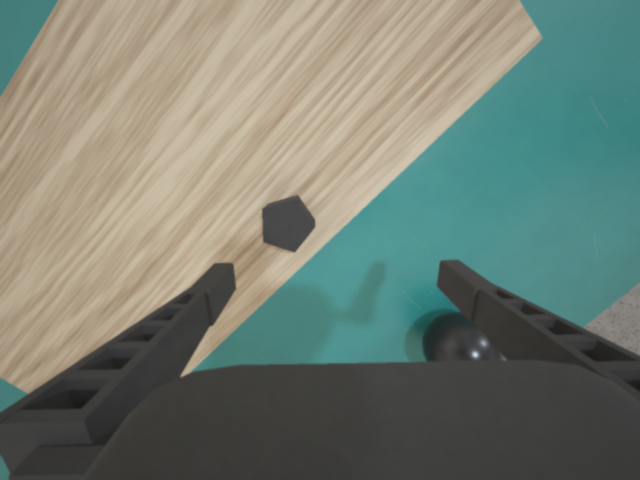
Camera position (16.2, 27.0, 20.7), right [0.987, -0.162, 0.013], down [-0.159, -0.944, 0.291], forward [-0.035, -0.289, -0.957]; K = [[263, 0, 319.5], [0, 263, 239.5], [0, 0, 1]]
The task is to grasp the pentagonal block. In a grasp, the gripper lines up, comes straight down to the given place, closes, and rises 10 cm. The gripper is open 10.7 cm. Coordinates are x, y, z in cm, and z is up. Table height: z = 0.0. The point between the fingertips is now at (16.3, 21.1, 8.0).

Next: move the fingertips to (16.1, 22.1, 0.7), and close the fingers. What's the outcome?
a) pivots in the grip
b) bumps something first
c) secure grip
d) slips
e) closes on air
c

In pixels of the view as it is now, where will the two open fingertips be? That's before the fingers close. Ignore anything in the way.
(257, 225) and (394, 224)

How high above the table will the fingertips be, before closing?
0.7 cm
